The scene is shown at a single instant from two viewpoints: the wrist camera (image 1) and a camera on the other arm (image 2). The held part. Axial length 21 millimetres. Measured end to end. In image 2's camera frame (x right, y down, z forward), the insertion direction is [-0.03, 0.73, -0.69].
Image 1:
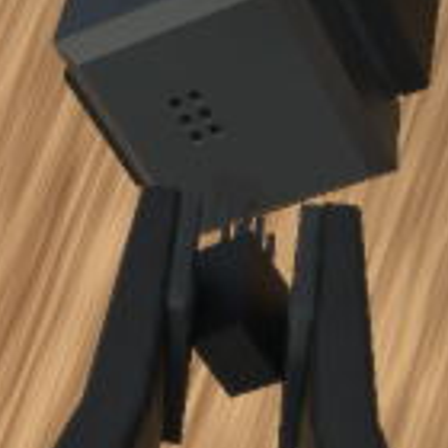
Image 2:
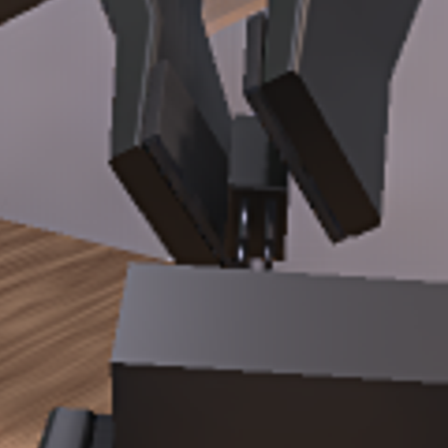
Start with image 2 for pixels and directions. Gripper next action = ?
Move the held part 8.5 mm right and 1.6 mm closer to the camera. Then push it straight in.

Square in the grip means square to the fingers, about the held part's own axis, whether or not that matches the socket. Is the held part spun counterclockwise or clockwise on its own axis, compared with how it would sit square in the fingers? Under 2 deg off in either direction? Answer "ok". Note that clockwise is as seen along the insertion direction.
Counterclockwise
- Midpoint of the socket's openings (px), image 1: (196, 117)
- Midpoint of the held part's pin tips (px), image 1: (249, 223)
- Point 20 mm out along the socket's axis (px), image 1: (174, 228)
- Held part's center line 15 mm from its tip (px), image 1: (240, 320)
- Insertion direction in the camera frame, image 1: [0.07, -0.74, 0.67]
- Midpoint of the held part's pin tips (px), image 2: (254, 264)
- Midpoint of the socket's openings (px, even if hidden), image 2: (336, 393)
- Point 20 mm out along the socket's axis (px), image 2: (342, 265)
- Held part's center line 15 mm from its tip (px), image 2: (259, 182)
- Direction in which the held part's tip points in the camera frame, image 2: [0.00, 0.72, -0.69]
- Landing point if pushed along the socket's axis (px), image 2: (241, 400)
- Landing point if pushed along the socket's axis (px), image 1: (266, 103)

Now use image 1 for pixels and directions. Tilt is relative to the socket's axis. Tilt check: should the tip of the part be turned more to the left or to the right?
right

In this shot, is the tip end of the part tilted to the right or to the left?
It's tilted to the left.
